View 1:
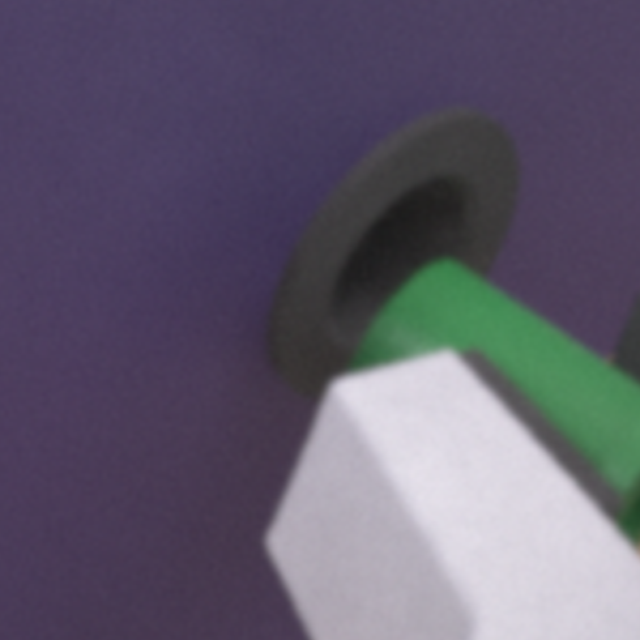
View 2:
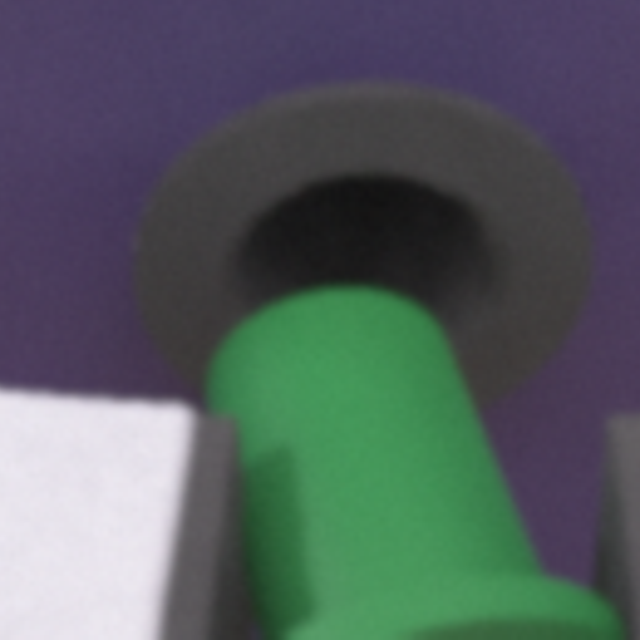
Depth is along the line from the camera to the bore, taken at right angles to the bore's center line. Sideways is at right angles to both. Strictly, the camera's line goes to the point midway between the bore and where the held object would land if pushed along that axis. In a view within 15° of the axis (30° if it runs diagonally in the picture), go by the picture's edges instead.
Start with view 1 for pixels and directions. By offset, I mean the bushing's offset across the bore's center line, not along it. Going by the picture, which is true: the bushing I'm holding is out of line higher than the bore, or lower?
lower
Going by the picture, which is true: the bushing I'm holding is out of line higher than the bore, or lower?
lower
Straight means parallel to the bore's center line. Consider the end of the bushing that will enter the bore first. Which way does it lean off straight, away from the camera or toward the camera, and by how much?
Toward the camera, 6°
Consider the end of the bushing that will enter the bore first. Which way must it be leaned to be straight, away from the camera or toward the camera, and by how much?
Away from the camera, 6°
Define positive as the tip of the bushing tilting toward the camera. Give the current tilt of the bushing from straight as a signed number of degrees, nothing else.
6
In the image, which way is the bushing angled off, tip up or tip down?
Tip down
